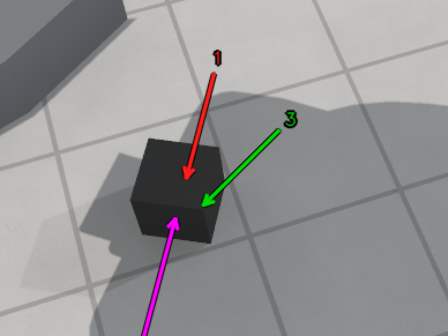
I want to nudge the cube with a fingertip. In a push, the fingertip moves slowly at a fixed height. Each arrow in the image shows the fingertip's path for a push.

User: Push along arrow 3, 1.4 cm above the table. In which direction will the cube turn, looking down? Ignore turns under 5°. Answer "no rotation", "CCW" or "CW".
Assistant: CW
